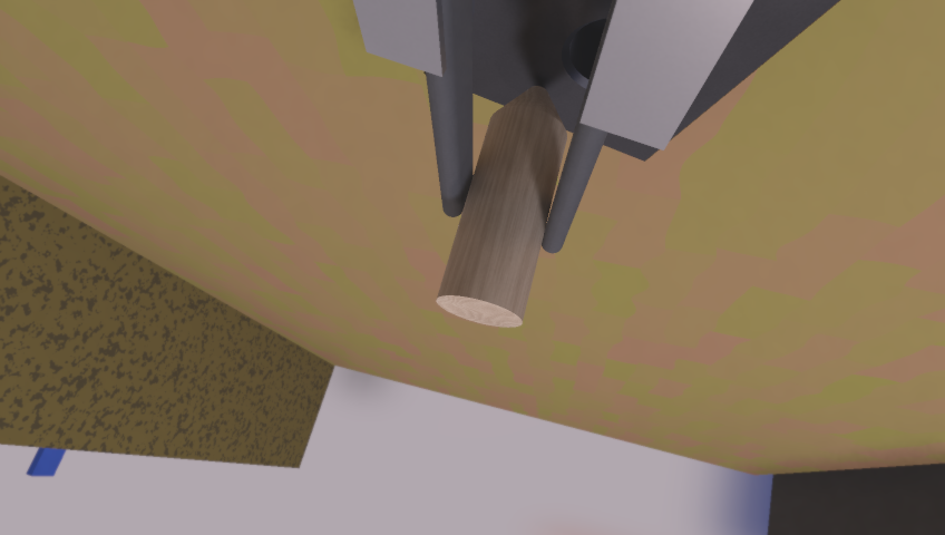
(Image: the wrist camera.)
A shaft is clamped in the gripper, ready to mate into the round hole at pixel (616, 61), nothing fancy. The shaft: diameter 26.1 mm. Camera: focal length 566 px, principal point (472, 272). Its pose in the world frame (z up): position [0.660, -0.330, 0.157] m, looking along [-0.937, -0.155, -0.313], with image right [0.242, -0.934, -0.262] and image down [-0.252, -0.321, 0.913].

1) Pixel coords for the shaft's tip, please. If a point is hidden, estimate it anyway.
(538, 92)
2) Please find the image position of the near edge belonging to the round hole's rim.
(629, 24)
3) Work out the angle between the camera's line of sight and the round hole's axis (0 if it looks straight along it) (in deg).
49
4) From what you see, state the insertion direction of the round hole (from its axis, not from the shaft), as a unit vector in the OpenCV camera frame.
[0.26, -0.91, 0.31]
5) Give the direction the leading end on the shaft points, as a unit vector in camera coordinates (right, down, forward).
[0.26, -0.91, 0.31]
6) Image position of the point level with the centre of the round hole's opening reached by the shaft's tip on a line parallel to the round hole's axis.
(540, 86)
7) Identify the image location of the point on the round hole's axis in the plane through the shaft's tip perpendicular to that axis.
(615, 67)
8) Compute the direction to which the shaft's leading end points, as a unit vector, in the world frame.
[0.00, 0.00, -1.00]
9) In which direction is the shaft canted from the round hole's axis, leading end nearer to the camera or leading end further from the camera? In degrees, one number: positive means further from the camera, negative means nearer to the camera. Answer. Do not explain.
0
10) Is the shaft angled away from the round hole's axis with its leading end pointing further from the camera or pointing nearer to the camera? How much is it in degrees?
0 degrees
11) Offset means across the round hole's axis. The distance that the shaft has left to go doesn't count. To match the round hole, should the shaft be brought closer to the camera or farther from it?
Closer
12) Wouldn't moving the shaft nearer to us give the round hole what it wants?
Yes
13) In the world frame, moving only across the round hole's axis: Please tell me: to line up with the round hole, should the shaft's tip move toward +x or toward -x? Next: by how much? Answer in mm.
24 mm +x
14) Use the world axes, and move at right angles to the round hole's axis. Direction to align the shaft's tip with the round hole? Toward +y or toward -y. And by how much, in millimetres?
16 mm -y
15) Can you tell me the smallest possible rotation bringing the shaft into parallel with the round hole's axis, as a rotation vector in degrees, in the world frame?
[0, 0, 0]
